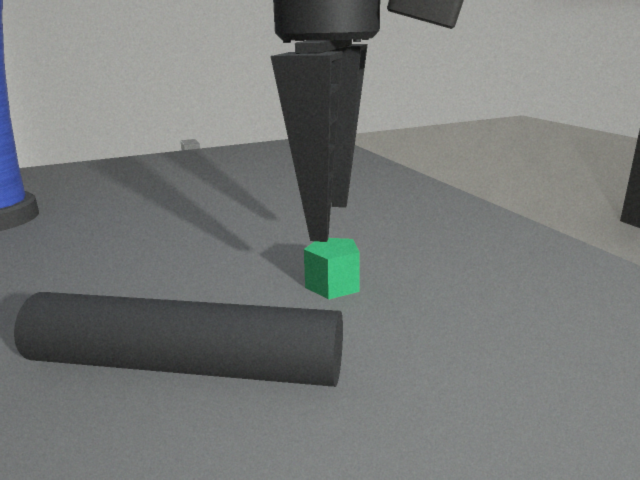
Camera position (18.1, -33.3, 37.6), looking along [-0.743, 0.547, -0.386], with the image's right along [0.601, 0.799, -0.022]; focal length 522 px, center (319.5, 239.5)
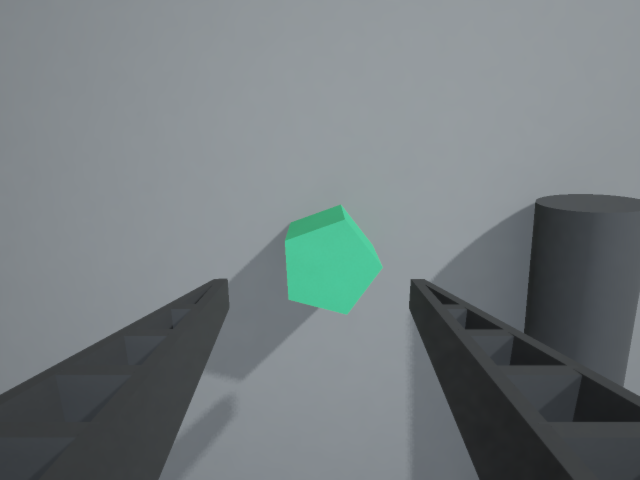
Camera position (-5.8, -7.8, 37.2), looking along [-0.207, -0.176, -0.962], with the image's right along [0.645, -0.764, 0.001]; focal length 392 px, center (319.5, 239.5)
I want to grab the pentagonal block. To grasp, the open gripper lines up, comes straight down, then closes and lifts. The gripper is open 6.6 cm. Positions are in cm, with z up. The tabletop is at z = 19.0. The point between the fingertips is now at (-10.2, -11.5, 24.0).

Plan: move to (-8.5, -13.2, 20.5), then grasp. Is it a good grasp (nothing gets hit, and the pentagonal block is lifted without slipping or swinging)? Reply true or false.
false
